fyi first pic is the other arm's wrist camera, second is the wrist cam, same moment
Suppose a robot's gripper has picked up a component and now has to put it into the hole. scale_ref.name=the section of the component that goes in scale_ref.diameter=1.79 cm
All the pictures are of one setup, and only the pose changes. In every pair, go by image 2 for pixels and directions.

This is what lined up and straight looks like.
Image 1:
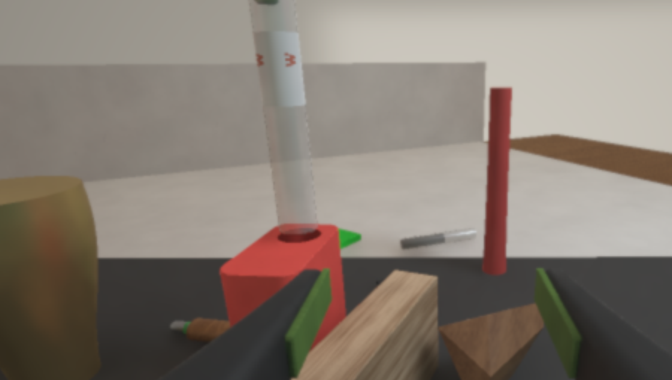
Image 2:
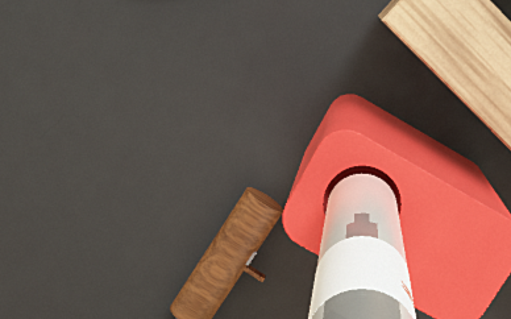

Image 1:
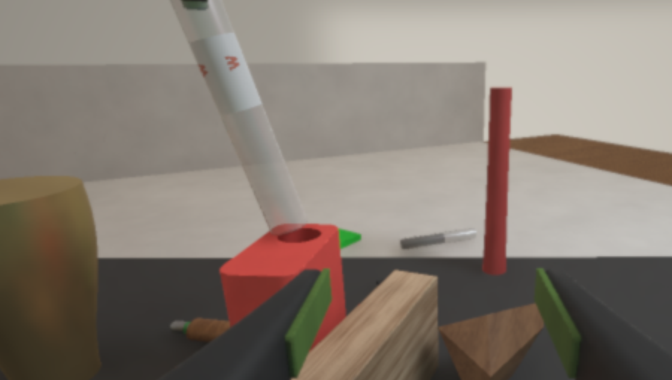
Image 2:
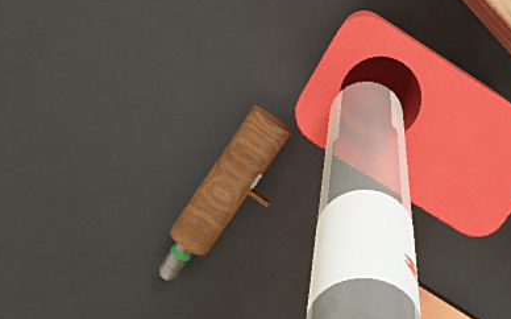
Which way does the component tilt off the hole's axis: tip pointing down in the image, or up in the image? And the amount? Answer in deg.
Up, 14°

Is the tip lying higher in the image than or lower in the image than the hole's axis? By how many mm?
Lower, 3.6 mm
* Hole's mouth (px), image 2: [380, 99]

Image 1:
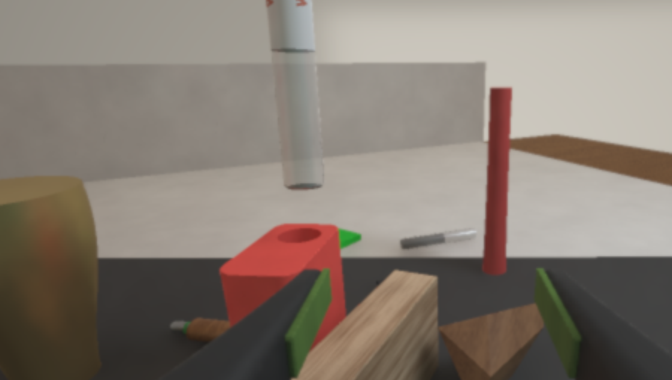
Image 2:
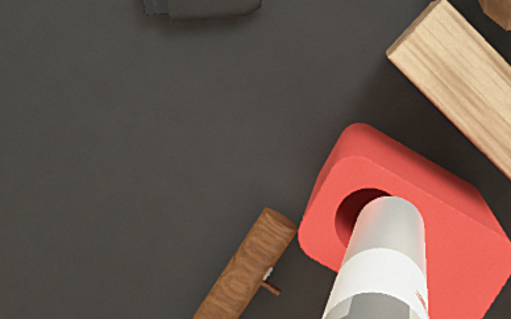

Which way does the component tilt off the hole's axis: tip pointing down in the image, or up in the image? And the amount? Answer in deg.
Down, 2°

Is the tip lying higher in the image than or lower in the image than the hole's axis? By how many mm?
Higher, 4.2 mm
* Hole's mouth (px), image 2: [369, 222]

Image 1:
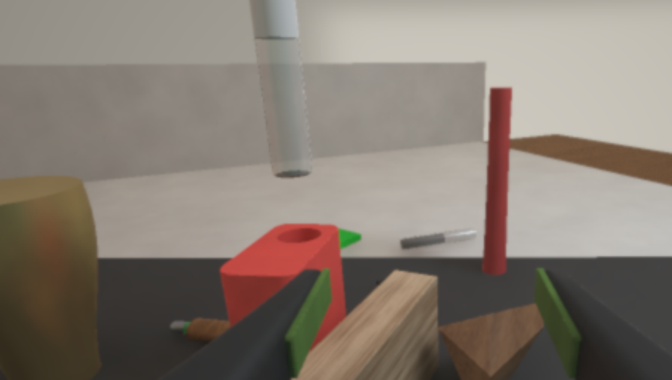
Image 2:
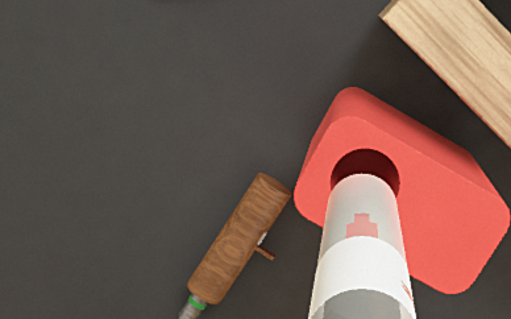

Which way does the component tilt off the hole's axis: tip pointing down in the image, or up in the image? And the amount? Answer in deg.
0°

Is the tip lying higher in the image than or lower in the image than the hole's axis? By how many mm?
Higher, 0.3 mm
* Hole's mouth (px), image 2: [365, 183]
